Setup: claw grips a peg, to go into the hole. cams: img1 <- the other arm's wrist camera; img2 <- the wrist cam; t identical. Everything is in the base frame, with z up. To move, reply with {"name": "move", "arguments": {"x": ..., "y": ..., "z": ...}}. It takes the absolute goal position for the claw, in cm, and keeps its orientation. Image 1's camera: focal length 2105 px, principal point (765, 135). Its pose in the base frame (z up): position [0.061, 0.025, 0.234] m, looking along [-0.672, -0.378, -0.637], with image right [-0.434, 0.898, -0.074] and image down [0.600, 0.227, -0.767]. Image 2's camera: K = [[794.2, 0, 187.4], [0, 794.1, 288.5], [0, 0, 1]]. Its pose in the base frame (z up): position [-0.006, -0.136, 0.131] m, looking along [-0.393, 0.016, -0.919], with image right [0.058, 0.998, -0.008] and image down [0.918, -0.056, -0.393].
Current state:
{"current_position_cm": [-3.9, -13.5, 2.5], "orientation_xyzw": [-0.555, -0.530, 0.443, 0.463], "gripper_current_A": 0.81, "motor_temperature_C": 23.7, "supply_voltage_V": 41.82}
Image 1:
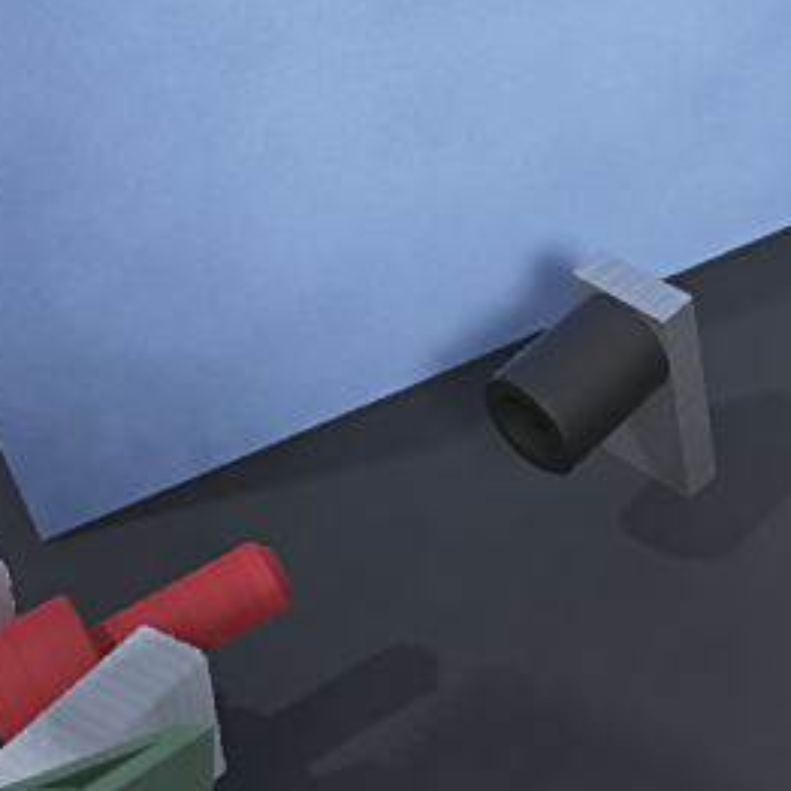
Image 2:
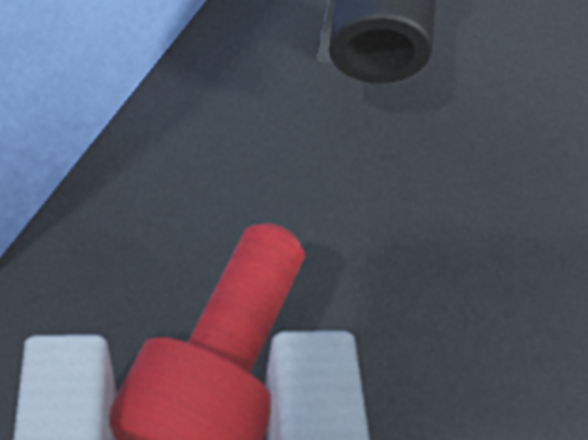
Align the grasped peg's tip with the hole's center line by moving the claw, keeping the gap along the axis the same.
{"name": "move", "arguments": {"x": -3.6, "y": -12.3, "z": 2.8}}
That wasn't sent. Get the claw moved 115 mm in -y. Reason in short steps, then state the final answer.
Now at [-3.9, -13.5, 2.5]
Move by [0.0, -11.5, 0.0]
x: -3.9 + 0.0 = -3.9
y: -13.5 - 11.5 = -25.0
z: 2.5 + 0.0 = 2.5
Final answer: {"name": "move", "arguments": {"x": -3.9, "y": -25.0, "z": 2.5}}
